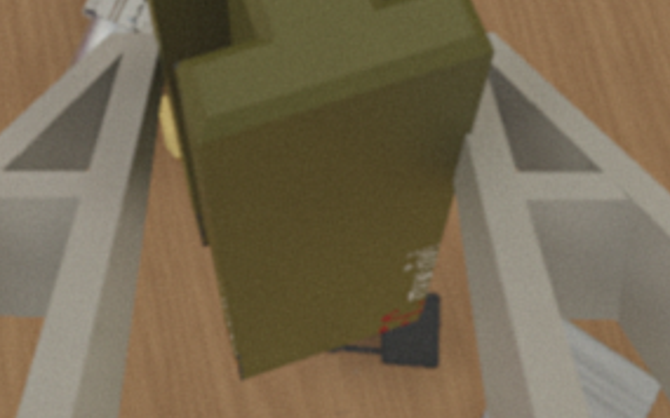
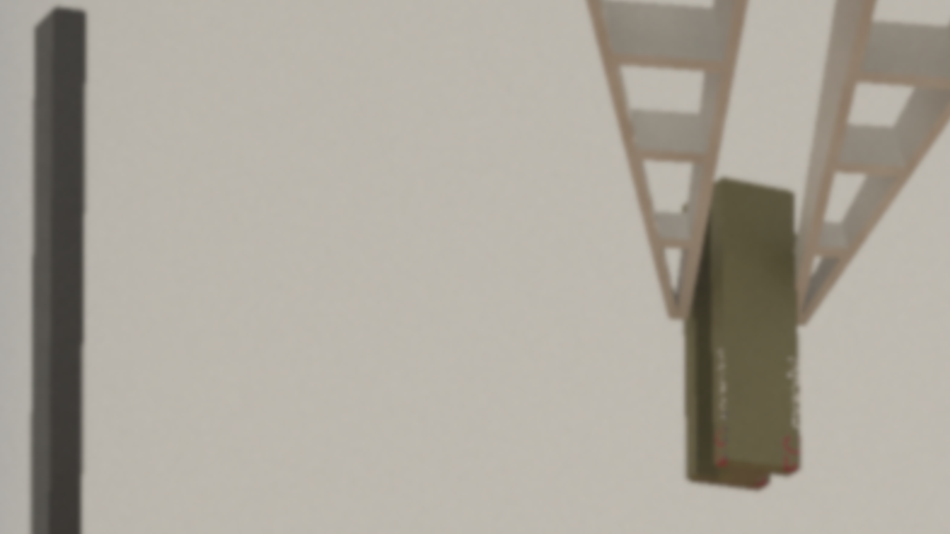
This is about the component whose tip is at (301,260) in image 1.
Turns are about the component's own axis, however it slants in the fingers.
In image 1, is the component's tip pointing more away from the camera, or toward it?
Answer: away
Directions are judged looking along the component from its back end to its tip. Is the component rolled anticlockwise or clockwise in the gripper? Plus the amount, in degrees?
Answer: anticlockwise, 18°
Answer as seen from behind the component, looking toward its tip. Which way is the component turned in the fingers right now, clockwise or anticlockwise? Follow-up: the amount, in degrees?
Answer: anticlockwise, 18°
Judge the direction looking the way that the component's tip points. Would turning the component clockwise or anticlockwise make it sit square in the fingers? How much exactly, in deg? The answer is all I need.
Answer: clockwise, 18°
